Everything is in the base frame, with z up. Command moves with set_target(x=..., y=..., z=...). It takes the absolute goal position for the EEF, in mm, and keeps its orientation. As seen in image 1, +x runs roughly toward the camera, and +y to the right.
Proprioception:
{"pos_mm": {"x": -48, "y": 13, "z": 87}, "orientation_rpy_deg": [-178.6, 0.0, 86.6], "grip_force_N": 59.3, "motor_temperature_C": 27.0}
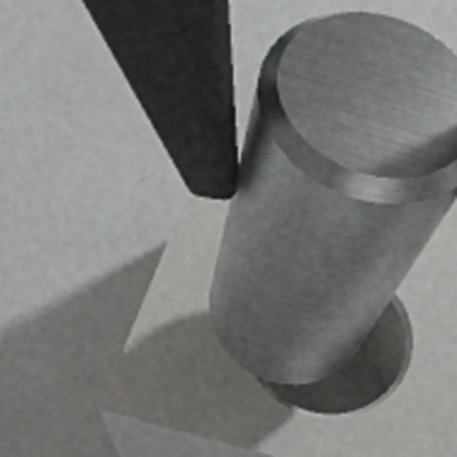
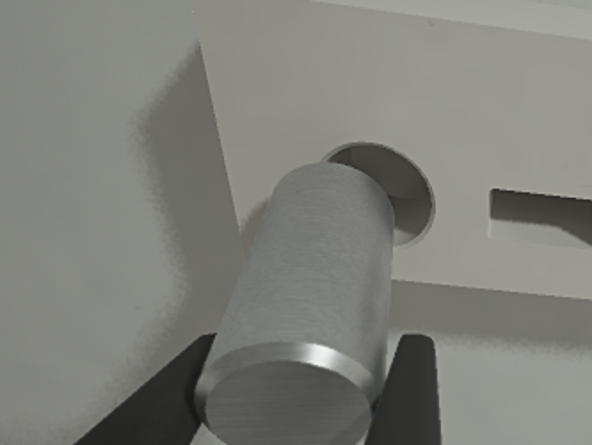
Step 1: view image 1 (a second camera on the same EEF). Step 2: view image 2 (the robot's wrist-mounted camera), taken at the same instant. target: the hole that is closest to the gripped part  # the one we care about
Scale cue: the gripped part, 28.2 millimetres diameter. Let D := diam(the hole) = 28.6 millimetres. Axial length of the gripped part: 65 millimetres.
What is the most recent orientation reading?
[-178.6, 0.0, 86.6]
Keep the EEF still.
set_target(x=-48, y=13, z=87)
